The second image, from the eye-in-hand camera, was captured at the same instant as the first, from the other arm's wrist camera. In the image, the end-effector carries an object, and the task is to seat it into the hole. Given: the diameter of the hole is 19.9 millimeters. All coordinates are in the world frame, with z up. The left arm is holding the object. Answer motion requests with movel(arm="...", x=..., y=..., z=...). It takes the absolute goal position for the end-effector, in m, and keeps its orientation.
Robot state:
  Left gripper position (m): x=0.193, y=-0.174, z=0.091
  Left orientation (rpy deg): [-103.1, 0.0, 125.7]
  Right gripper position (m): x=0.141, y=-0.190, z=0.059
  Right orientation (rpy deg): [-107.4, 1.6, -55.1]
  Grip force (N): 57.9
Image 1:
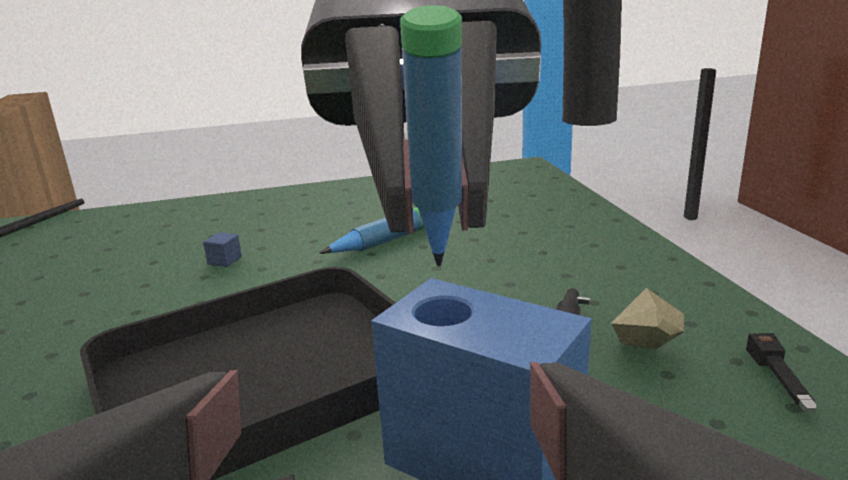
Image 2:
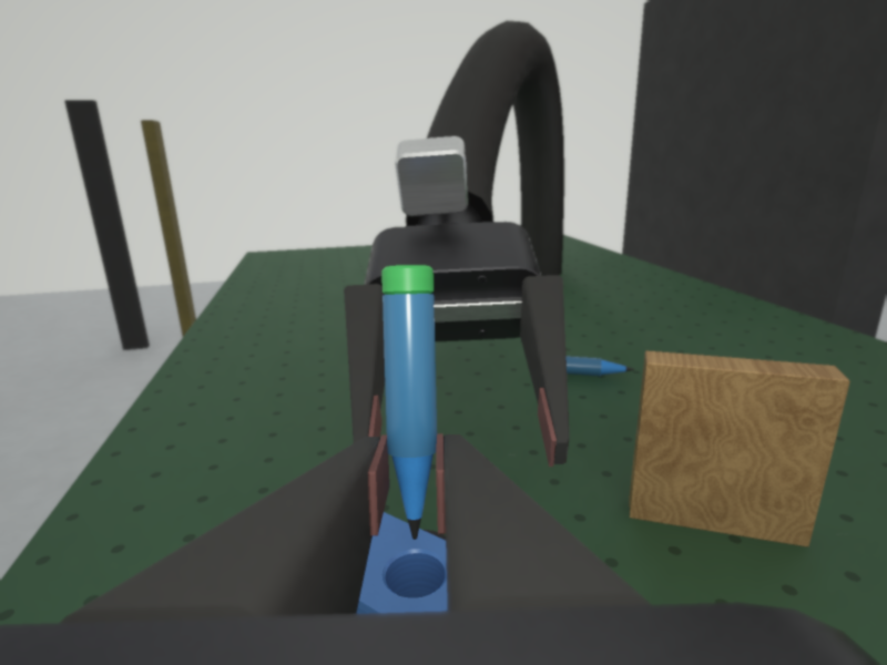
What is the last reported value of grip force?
57.9 N
